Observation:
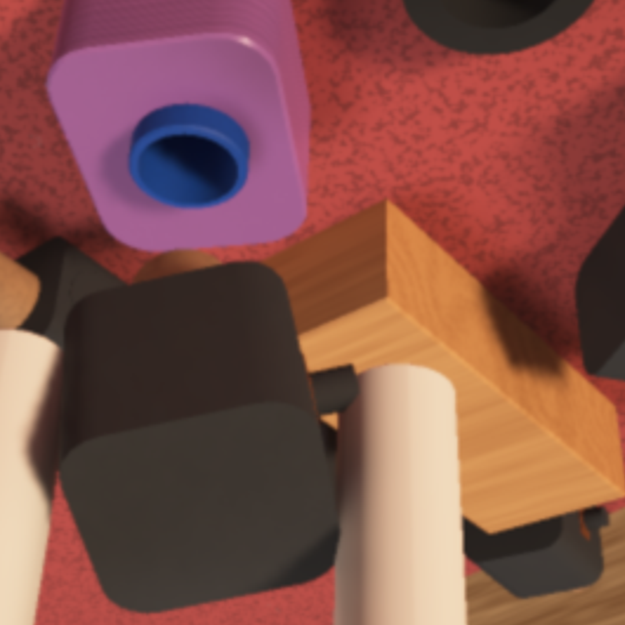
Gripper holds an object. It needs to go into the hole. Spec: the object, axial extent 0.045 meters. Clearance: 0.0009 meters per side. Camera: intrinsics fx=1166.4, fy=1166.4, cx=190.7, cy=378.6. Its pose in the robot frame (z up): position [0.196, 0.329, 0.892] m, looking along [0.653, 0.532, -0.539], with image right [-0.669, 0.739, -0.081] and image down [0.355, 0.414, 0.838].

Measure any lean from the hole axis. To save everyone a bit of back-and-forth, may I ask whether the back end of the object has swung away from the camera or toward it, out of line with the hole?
Toward

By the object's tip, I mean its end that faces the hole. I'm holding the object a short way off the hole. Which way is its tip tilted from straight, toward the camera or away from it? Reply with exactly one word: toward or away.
away

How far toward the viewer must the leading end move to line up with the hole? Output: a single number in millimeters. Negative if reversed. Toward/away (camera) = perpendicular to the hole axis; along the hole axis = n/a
-9.6

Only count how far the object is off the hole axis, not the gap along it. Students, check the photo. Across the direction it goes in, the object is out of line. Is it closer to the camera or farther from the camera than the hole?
Closer

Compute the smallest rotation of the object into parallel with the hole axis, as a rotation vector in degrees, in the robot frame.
[-7, 20, 0]

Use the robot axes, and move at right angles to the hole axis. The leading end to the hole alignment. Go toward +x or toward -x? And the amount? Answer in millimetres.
+x, 8.3 mm

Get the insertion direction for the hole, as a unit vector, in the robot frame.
[0.00, 0.00, -1.00]

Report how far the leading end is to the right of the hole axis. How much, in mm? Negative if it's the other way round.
1.1

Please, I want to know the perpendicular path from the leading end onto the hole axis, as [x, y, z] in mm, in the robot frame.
[8.3, 5.0, 0.0]

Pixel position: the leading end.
(182, 291)

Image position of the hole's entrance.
(187, 170)

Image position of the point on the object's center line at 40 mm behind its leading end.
(202, 486)

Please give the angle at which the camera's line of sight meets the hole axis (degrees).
47°

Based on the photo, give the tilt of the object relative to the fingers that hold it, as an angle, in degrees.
21°

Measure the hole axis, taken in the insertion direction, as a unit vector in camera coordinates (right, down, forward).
[0.08, -0.84, 0.54]

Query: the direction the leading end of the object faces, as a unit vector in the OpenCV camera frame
[-0.06, -0.61, 0.79]

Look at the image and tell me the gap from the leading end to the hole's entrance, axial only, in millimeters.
31.6 mm

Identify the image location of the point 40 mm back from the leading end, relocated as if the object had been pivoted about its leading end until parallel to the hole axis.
(154, 554)

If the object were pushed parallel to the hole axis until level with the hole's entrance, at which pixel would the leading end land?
(199, 128)
